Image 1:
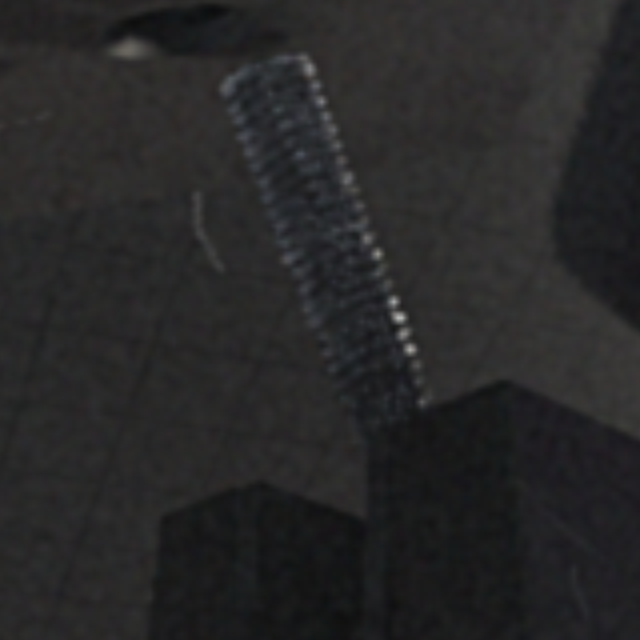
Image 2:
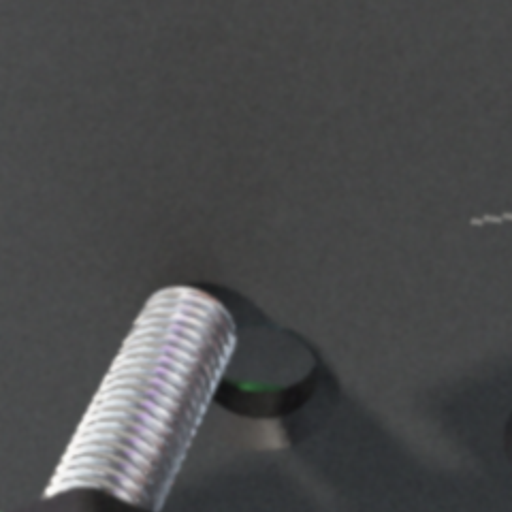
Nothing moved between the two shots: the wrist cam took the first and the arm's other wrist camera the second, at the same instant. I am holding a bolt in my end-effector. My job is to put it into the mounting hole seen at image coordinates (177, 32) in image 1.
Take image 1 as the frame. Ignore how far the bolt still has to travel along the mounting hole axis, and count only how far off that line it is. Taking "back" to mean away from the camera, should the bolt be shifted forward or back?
forward
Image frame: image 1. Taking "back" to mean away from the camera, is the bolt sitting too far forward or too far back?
too far back
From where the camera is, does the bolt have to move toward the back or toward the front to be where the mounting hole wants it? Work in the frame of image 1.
front
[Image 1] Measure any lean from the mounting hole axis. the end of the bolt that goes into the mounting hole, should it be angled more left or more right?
right
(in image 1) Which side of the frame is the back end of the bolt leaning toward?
Right
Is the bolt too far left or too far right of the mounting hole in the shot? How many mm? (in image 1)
Right, 5 mm
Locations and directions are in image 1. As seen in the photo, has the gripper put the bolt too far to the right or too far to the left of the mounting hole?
It has put it too far to the right.
